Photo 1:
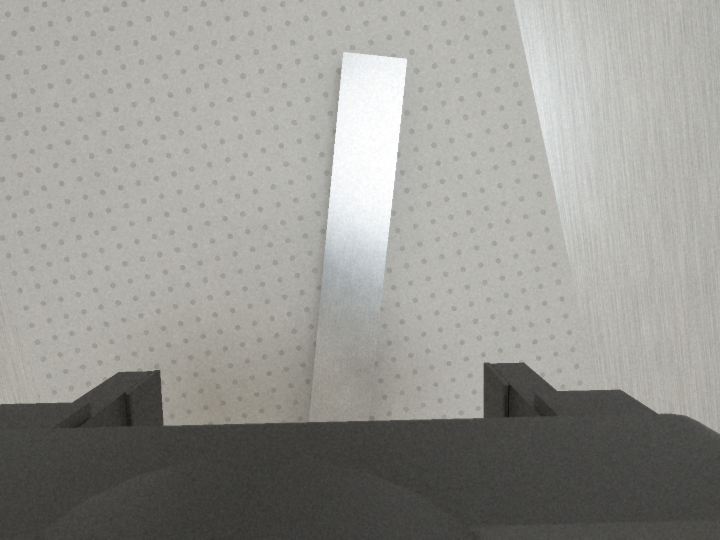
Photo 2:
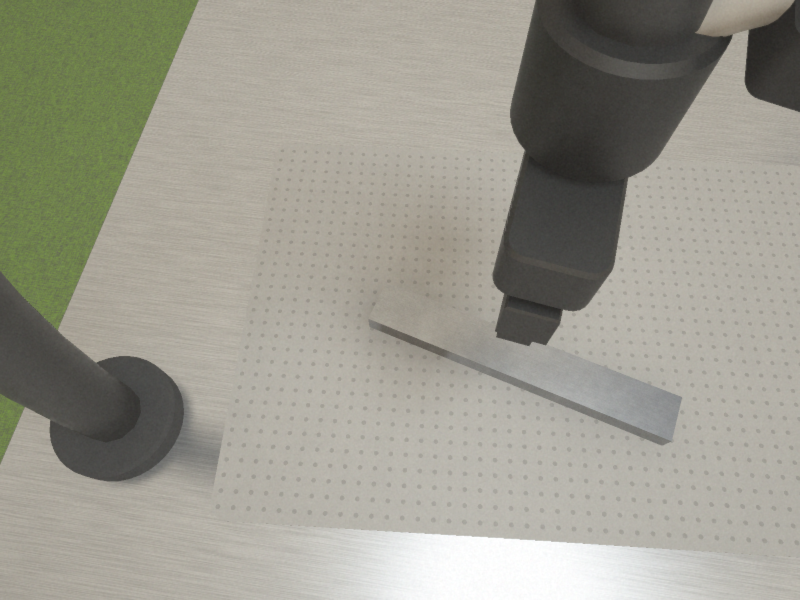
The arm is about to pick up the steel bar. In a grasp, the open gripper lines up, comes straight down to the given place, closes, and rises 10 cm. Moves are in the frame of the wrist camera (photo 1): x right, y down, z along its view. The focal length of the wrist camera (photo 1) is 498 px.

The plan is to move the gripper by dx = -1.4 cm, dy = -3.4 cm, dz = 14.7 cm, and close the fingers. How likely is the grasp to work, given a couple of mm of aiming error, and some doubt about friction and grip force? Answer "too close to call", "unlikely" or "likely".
likely
